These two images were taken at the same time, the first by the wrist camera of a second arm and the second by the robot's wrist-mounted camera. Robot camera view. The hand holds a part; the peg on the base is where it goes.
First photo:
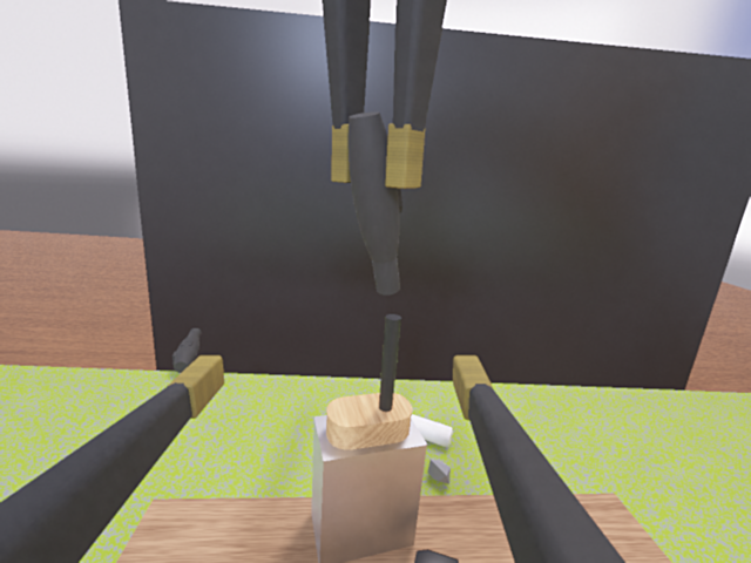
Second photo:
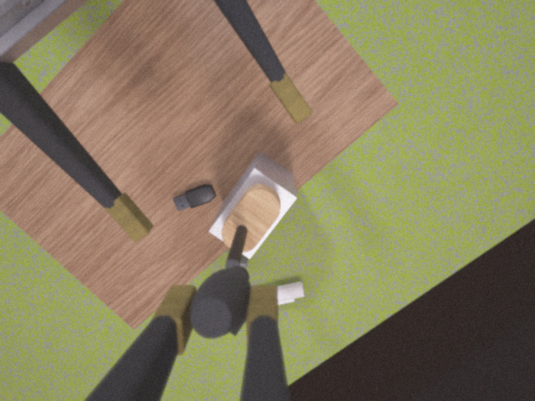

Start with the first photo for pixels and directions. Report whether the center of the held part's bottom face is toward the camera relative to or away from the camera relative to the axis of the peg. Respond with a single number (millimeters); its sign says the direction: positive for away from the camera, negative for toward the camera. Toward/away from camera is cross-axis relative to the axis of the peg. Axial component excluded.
2
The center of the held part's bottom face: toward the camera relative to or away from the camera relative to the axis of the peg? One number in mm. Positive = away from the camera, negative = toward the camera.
2
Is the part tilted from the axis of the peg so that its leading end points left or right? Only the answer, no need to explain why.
Right
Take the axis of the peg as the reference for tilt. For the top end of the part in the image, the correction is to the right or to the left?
right
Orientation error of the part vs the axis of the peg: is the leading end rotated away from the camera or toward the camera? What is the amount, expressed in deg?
15° away
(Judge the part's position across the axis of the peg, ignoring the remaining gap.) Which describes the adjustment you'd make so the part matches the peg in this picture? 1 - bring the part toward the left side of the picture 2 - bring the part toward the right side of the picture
2
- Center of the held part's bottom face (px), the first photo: (388, 288)
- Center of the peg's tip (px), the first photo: (393, 317)
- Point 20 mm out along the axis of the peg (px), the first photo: (396, 279)
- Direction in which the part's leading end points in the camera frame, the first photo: [0.13, 0.86, 0.50]
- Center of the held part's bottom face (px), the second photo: (237, 277)
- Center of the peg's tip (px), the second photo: (232, 265)
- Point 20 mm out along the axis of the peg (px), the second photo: (227, 283)
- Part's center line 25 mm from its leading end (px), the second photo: (231, 286)
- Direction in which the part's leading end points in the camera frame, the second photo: [0.02, 0.04, 1.00]
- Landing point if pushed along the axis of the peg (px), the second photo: (240, 265)
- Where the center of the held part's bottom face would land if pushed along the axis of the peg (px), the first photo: (386, 315)
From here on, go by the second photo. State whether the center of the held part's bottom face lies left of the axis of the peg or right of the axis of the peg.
Right
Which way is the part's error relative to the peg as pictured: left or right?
Right
